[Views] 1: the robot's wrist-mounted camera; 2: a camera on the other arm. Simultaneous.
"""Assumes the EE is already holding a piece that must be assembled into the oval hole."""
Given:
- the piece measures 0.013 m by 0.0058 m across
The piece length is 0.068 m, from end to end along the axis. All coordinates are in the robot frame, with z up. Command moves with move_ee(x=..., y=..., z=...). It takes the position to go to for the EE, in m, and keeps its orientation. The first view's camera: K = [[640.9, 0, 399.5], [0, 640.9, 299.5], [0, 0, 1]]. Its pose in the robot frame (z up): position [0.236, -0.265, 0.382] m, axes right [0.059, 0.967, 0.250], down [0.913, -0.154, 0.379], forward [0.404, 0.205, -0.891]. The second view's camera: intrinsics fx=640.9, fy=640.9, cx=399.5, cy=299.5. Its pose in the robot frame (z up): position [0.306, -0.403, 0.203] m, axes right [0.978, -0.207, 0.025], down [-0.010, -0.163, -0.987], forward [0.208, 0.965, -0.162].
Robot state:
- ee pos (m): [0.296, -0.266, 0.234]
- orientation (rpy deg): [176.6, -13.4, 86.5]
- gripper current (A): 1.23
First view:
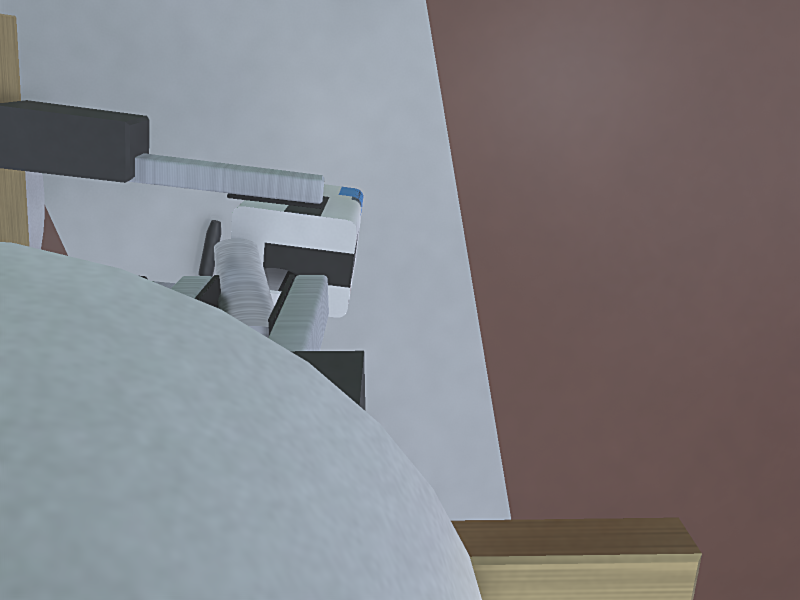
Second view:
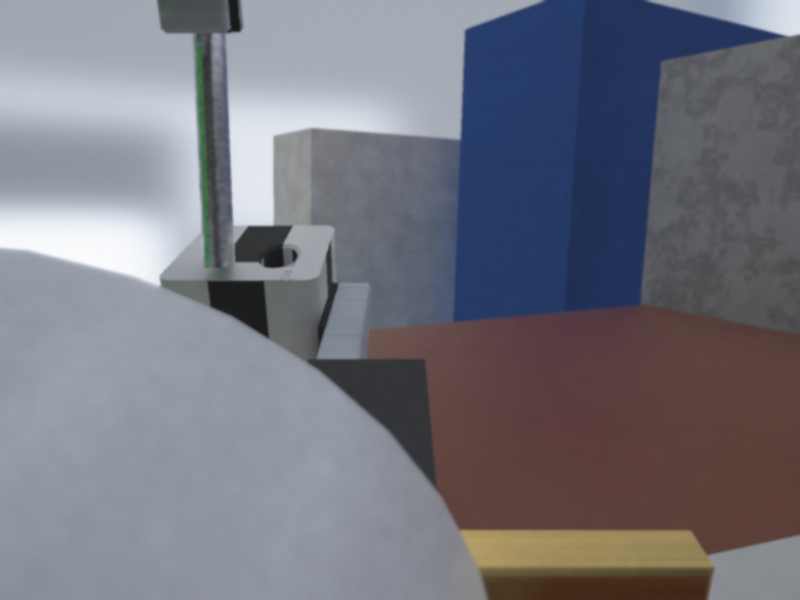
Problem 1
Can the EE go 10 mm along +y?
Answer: move_ee(x=0.296, y=-0.256, z=0.234)

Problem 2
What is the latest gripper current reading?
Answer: 1.23 A
